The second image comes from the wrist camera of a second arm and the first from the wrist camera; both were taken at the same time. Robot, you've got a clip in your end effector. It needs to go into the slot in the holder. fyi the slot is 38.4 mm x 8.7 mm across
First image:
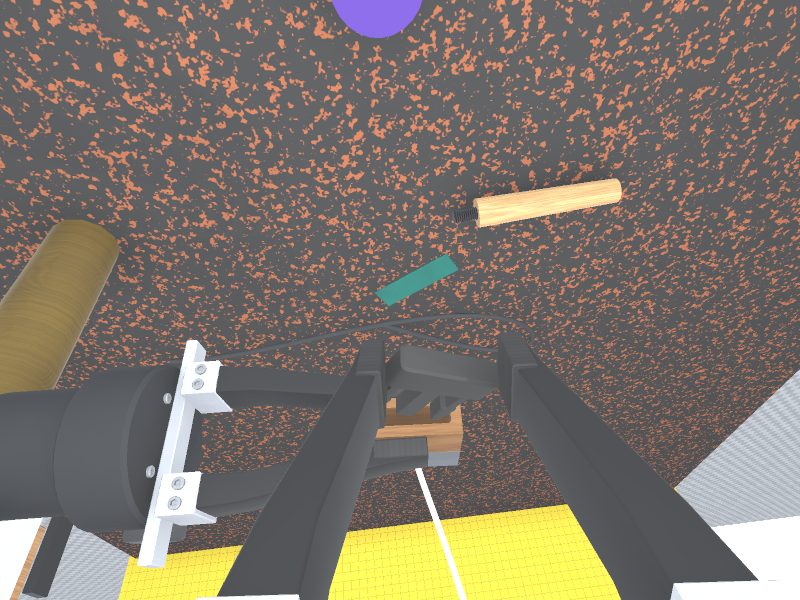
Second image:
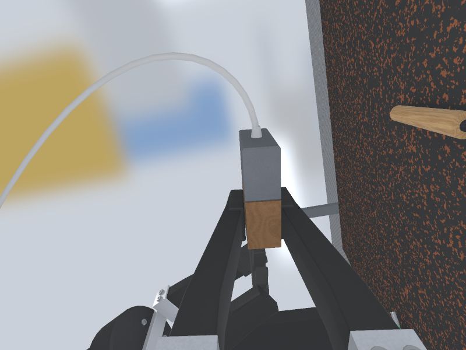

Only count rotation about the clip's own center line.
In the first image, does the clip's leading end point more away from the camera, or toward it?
away

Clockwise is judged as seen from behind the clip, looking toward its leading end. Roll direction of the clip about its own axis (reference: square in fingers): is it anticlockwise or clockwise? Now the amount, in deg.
anticlockwise, 0.1°
